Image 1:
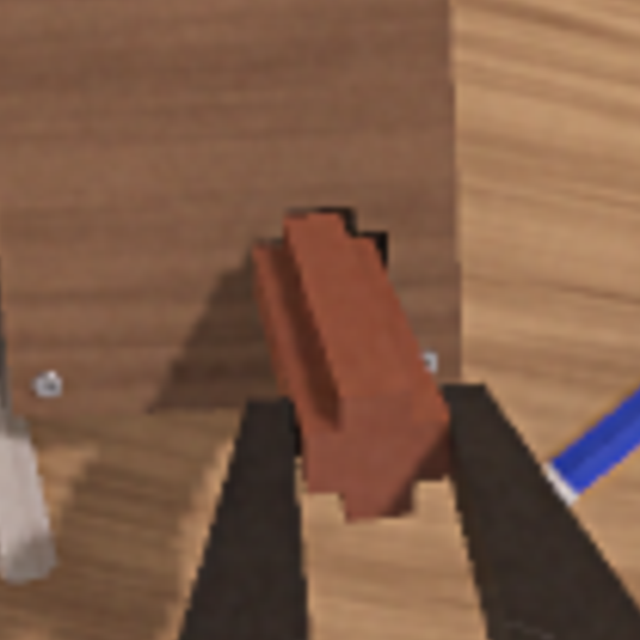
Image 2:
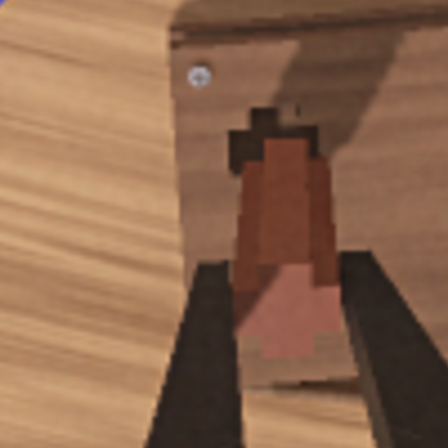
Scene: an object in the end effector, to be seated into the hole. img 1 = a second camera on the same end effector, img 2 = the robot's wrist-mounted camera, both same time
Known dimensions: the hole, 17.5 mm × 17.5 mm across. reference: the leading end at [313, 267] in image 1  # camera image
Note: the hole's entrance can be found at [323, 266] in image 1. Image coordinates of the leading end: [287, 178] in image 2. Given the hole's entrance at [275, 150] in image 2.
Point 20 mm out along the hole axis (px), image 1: [332, 325]
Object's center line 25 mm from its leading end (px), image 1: [339, 345]
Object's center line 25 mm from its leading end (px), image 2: [287, 232]
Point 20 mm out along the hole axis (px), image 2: [283, 189]
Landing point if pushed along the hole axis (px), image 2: [284, 164]
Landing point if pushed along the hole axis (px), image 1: [310, 248]
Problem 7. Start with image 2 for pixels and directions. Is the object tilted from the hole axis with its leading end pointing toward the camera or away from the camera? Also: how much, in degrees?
1 degree away
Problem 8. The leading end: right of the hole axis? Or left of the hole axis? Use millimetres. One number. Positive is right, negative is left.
1.2
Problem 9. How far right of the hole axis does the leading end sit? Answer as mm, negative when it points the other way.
1.2
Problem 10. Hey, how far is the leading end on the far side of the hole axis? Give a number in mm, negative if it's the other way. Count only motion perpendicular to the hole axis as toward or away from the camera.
3.2
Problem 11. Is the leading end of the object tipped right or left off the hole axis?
Right
